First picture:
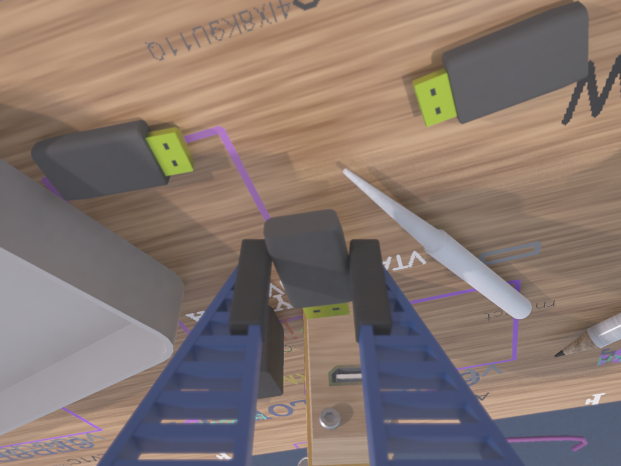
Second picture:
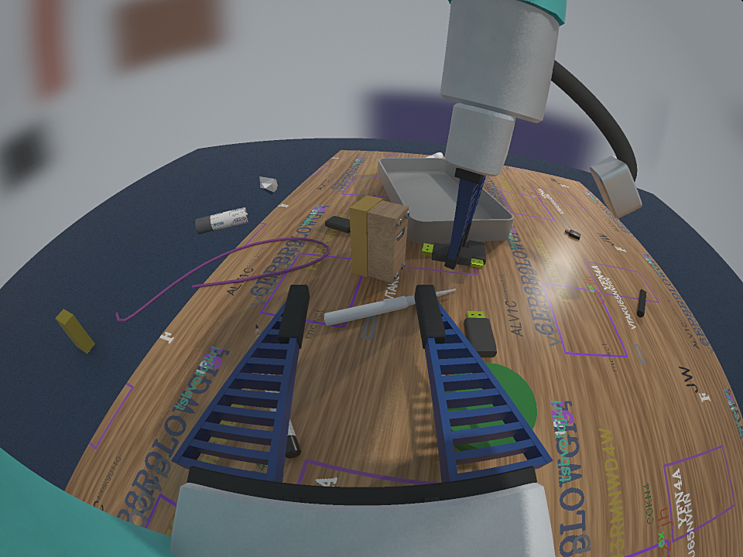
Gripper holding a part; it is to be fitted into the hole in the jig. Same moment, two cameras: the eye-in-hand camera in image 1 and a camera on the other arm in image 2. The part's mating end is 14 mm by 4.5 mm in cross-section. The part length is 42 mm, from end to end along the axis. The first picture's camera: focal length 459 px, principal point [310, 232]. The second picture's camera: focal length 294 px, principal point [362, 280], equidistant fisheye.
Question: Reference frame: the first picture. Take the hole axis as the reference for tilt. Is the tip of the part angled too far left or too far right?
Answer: Too far right
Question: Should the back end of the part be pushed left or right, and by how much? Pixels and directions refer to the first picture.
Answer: Right, 12°
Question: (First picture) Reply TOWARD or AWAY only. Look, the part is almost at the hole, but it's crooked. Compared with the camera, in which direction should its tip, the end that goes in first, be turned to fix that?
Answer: TOWARD
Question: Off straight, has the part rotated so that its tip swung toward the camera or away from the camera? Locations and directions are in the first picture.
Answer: Away from the camera
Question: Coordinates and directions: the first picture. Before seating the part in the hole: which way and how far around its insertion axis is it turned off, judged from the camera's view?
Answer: clockwise 2°
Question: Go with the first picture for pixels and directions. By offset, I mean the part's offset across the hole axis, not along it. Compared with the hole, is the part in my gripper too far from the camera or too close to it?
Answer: It's too far from the camera.
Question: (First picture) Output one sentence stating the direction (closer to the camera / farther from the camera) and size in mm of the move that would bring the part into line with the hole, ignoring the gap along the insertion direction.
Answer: Move it 11.9 mm closer to the camera.
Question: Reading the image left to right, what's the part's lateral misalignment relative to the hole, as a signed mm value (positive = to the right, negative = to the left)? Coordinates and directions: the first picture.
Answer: -10.2 mm
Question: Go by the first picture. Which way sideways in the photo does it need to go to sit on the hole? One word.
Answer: right
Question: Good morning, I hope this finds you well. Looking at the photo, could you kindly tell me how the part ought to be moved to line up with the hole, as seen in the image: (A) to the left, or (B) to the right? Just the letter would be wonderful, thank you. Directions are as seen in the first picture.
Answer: B
